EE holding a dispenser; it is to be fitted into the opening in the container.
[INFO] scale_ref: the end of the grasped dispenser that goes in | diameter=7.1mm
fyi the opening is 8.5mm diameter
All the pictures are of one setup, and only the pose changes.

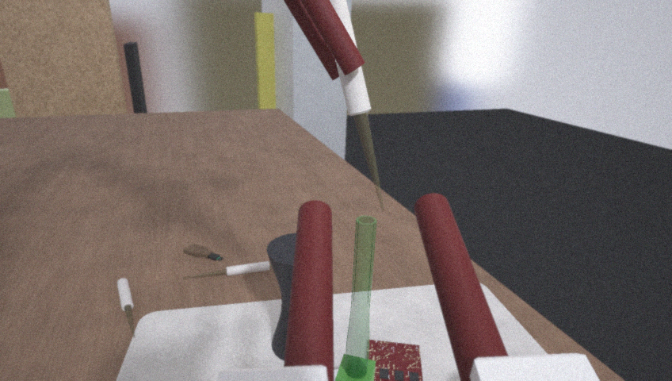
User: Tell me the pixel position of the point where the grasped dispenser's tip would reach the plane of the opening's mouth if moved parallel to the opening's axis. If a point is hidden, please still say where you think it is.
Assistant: (382, 217)

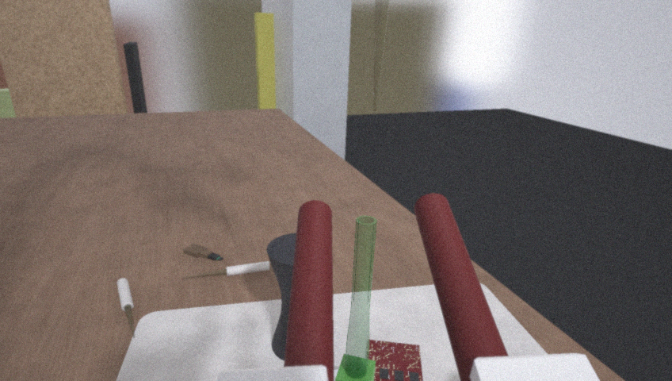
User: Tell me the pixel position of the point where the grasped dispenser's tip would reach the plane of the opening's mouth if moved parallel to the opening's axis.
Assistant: (367, 215)

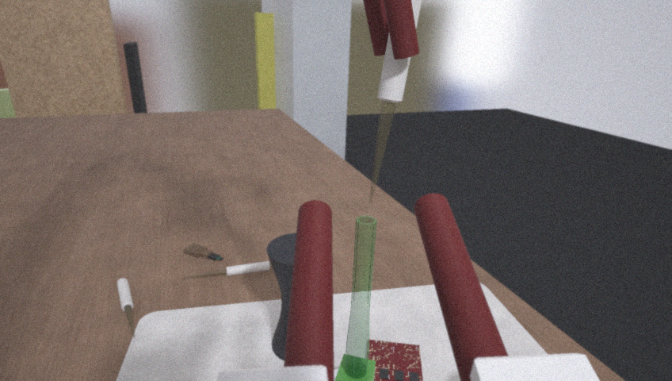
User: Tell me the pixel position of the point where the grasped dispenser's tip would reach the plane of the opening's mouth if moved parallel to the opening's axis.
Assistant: (369, 221)

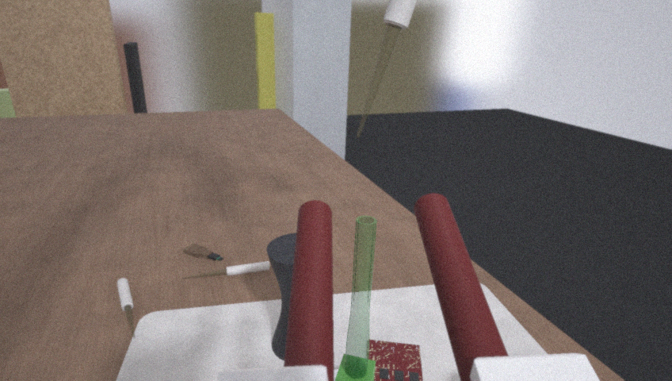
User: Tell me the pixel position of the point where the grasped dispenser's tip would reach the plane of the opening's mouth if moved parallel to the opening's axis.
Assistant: (353, 219)

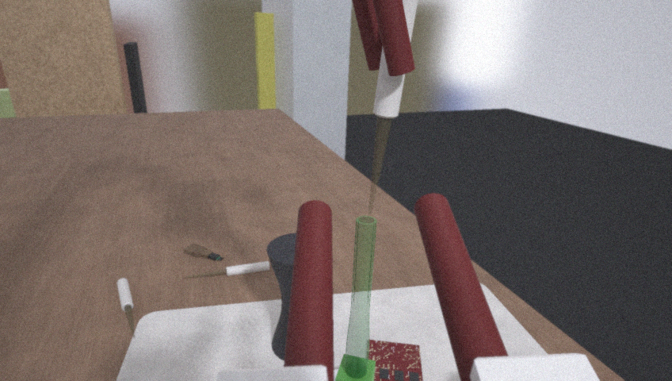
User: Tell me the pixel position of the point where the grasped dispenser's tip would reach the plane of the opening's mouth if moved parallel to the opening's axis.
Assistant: (369, 221)

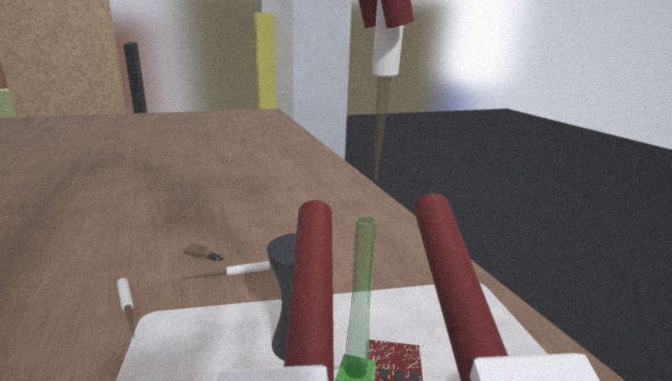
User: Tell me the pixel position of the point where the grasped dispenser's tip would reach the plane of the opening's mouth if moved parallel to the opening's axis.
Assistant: (372, 219)

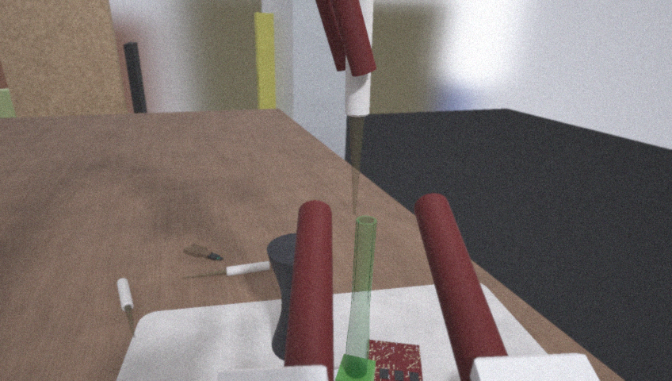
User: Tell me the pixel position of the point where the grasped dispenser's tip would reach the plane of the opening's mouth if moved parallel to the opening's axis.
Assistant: (354, 218)

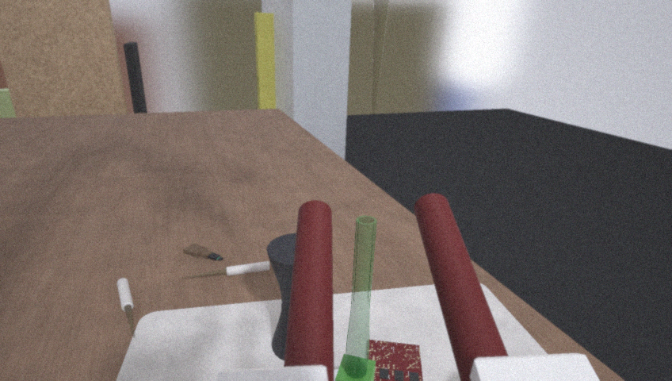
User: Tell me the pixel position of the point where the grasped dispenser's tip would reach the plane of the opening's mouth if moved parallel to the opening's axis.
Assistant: (366, 220)
